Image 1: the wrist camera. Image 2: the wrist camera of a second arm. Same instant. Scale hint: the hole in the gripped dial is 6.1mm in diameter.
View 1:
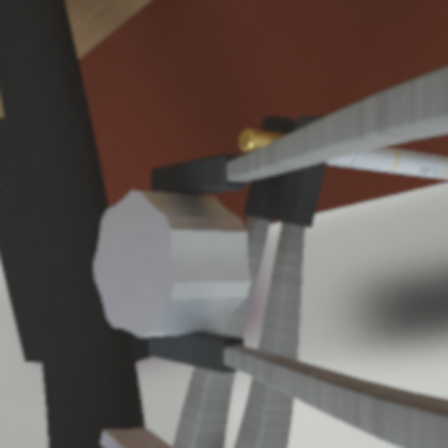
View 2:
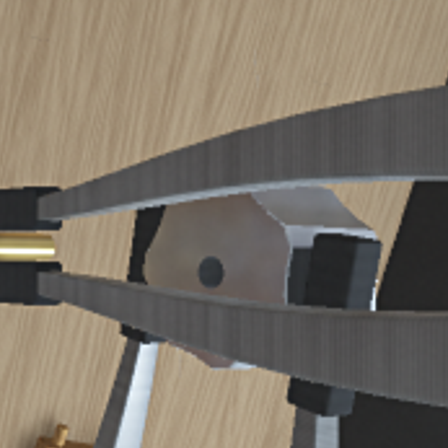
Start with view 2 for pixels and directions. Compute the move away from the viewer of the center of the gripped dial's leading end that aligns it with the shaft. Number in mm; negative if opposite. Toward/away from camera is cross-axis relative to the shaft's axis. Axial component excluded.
33.5
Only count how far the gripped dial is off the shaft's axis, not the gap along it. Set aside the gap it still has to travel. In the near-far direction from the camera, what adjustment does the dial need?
Move it farther from the camera.
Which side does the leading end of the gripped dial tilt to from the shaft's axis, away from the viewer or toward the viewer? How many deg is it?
0°
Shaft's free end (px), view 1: (244,139)
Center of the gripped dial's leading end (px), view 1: (204,264)
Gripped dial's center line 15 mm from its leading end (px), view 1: (158,264)
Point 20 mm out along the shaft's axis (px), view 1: (185,131)
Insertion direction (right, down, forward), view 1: [0.86, 0.01, 0.51]
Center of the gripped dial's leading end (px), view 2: (210,272)
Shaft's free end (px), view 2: (48,247)
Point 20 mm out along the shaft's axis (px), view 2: (120,248)
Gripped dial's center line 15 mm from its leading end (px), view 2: (267,273)
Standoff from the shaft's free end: 12.1 mm
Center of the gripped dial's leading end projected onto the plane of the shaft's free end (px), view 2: (161,272)
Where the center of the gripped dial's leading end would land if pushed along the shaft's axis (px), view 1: (239,264)
